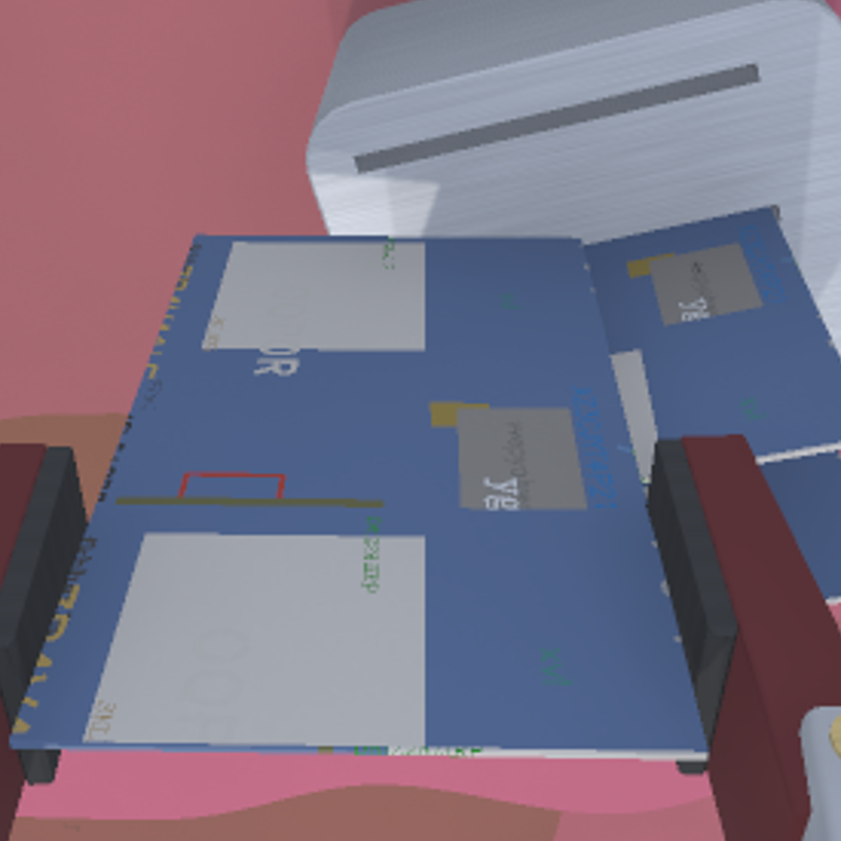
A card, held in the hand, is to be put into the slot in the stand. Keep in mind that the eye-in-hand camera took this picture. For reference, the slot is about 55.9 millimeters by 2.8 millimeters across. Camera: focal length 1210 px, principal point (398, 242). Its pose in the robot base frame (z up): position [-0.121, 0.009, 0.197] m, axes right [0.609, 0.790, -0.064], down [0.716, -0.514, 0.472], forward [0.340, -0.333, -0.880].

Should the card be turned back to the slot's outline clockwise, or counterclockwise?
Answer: counterclockwise
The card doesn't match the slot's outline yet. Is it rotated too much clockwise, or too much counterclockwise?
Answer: It's rotated too much clockwise.
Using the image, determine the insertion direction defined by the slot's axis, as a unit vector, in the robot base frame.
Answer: [0.00, 0.00, -1.00]
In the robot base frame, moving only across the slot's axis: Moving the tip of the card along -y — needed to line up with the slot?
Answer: No
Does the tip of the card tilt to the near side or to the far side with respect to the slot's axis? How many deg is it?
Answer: 1 deg to the far side
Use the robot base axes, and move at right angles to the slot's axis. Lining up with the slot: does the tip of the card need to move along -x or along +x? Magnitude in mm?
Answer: 1 mm +x
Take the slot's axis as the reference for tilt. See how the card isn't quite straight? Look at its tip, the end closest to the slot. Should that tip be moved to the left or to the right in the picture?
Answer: Right
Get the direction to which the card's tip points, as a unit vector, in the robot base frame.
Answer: [-0.02, -0.04, -1.00]
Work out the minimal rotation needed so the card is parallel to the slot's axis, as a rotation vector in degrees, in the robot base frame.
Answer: [2, -1, 0]
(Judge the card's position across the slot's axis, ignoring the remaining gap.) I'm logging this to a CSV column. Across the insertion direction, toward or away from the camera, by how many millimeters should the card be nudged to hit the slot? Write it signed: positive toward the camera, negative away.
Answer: 16
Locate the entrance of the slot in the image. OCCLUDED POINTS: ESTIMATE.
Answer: (551, 120)
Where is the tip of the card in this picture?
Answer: (387, 238)
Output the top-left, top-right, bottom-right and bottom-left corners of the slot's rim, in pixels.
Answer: (353, 156), (757, 62), (759, 81), (358, 174)
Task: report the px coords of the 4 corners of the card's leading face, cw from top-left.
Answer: (205, 234), (571, 237), (570, 242), (205, 239)
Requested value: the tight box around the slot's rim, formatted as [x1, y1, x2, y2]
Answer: [353, 62, 759, 174]
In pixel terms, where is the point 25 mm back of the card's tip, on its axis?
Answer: (382, 333)
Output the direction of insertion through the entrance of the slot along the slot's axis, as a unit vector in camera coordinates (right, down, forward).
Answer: [0.06, -0.47, 0.88]
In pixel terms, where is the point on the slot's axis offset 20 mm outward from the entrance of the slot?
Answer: (558, 182)
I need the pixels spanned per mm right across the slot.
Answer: 7.4
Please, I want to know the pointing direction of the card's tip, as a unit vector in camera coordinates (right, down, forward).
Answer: [0.02, -0.46, 0.89]
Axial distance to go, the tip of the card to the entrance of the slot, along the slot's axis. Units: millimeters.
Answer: 5 mm
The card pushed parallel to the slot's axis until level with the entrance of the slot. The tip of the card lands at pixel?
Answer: (390, 221)
